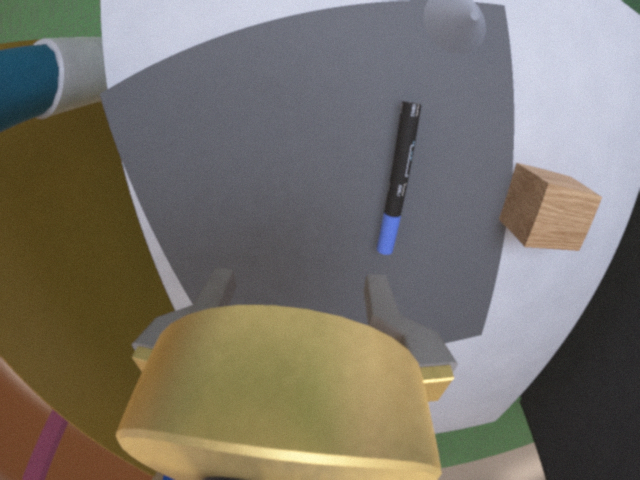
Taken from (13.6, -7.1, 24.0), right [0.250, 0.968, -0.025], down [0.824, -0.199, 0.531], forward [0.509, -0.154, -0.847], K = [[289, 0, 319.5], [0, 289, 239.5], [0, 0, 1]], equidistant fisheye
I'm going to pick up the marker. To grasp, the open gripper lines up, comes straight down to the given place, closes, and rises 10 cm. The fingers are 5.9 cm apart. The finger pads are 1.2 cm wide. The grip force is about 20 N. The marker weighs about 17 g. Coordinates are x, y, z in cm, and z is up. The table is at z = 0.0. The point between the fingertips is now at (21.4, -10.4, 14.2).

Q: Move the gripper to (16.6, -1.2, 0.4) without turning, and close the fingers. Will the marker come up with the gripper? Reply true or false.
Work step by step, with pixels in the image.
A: Open fingertips: (371, 96) and (441, 105)
Their height above the table: 0.4 cm
Way in: clear.
The fingers overlap it by 1.2 cm from their tips.
Width at the pads: 1.5 cm
Once gripped, the pads press on it head-on.
Weight: about 17 g
Center of mass: (398, 183), 6.9 cm horizontally from the middle of where it's gripped
The pads can hold that.
Answer: true
